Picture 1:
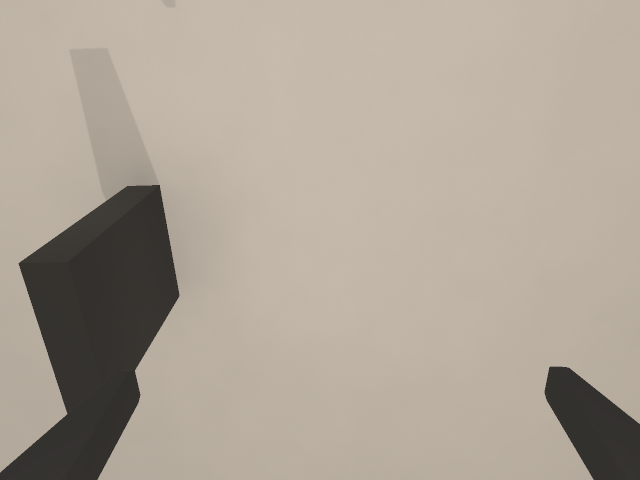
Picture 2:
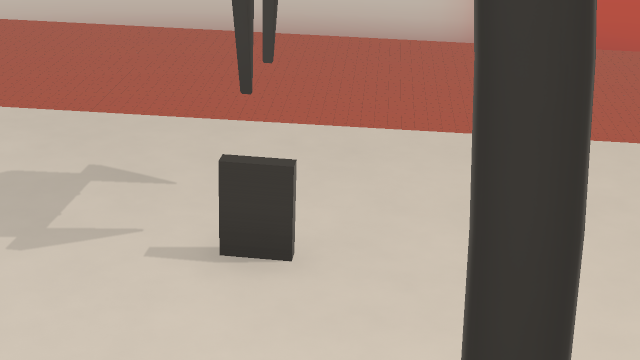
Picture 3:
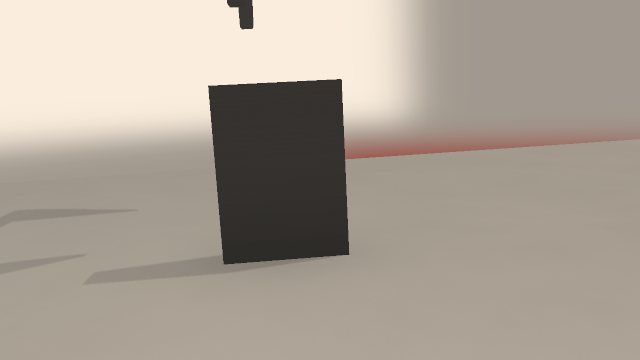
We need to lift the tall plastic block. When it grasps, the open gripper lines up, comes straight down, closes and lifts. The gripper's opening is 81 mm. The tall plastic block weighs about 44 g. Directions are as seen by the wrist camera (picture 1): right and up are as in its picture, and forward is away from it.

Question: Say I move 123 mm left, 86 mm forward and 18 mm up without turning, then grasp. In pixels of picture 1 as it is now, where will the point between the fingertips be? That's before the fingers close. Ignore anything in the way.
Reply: (8, 266)

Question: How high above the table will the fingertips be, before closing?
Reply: 23 mm

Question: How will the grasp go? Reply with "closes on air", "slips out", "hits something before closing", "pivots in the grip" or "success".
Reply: hits something before closing

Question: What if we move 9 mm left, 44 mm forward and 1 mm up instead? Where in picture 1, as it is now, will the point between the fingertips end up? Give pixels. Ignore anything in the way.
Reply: (303, 332)

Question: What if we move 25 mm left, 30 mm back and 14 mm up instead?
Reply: (160, 346)

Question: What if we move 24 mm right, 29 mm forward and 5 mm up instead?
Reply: (427, 329)

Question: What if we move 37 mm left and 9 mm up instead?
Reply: (153, 334)

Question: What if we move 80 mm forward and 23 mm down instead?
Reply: (330, 376)

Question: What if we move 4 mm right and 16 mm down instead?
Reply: (358, 462)

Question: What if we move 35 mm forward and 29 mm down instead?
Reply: (333, 447)

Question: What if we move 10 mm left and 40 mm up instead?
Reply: (286, 181)
